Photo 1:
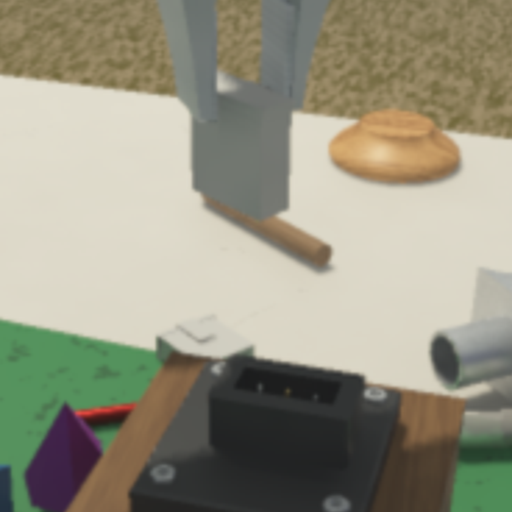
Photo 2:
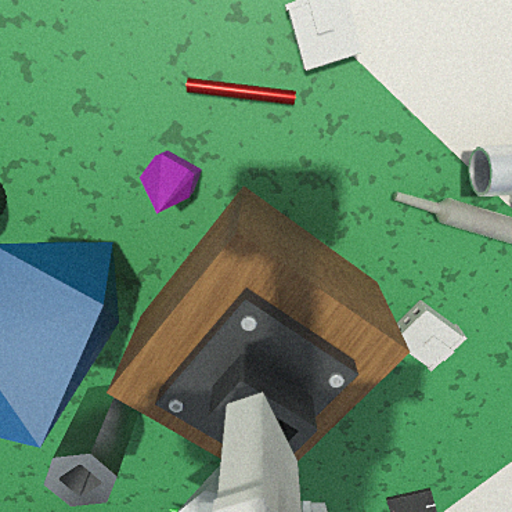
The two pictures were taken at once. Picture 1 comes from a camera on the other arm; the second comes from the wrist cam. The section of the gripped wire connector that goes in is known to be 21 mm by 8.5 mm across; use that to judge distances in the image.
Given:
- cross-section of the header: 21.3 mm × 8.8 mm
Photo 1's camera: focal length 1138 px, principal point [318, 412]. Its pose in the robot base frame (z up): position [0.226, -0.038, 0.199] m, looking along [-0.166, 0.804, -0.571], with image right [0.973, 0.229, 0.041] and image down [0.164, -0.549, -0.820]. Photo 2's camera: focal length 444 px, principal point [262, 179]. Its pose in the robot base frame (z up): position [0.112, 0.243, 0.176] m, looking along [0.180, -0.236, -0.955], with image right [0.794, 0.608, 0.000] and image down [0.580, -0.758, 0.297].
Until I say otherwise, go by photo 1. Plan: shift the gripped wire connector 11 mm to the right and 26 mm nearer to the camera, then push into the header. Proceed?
No. Twist the gripped wire connector 30.5° anticlockwise, as seen from its back end. Then make that move, and push it straight in.

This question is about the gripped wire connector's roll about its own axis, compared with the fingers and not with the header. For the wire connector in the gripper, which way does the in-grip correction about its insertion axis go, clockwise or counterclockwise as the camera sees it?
clockwise

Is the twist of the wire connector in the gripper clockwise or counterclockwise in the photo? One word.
counterclockwise
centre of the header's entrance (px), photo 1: [288, 385]
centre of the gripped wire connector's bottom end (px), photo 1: [239, 200]
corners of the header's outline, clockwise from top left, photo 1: [244, 366], [342, 382], [333, 405], [232, 388]
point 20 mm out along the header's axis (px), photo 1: [290, 301]
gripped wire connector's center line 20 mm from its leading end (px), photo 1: [239, 108]
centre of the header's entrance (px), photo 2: [263, 423]
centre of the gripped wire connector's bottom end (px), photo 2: [262, 432]
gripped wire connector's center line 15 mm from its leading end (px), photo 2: [262, 497]
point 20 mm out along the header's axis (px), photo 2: [263, 485]
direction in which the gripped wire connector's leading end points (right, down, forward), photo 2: [0.00, -0.30, 0.95]
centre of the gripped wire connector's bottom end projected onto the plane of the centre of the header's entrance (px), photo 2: [262, 346]
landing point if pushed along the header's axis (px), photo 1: [239, 321]
